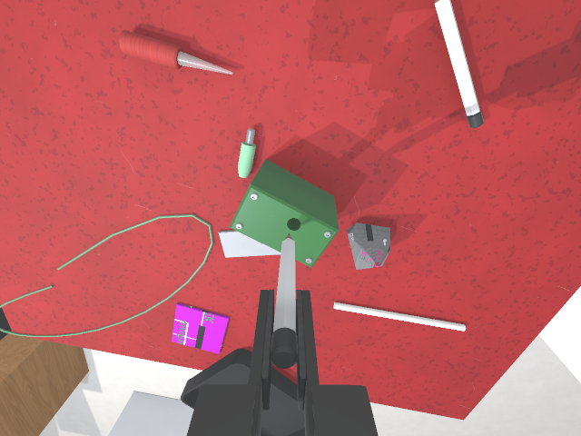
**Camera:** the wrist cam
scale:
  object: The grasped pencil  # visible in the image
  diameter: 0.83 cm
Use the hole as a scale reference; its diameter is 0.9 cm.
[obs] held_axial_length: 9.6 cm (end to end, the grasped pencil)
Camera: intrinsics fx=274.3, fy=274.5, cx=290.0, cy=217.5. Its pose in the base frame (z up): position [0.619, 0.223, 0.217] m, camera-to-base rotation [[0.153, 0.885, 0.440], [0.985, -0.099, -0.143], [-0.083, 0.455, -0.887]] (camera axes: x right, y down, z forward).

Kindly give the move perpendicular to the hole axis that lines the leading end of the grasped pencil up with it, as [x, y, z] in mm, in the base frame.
[-3.2, 3.1, 0.0]
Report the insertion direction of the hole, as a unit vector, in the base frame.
[0.00, 0.00, -1.00]
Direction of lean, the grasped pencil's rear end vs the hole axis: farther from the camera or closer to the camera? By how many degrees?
closer, 9°
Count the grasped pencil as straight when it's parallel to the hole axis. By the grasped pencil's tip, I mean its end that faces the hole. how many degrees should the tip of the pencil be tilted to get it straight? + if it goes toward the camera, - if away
+9°
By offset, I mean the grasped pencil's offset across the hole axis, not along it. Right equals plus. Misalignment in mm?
-2.1 mm
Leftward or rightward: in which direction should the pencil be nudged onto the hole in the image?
Rightward
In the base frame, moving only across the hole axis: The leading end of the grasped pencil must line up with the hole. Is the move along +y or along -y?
+y
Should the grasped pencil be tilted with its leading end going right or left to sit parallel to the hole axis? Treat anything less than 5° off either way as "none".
none
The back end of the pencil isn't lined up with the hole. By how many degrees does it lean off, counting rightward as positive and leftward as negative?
+3°
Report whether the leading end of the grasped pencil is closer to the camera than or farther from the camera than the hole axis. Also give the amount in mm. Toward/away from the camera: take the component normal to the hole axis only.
farther, 4.0 mm
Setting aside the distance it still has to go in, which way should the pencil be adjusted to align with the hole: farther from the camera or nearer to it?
Nearer
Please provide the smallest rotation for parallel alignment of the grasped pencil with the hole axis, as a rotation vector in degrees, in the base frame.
[5, 8, 0]
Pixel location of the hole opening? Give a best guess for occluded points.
(293, 224)
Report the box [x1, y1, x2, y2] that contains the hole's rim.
[286, 218, 301, 230]
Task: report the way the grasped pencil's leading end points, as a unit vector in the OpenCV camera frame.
[0.01, -0.32, 0.95]
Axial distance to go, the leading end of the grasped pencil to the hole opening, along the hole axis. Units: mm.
5.8 mm
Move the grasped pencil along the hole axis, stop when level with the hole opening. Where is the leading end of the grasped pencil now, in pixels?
(289, 229)
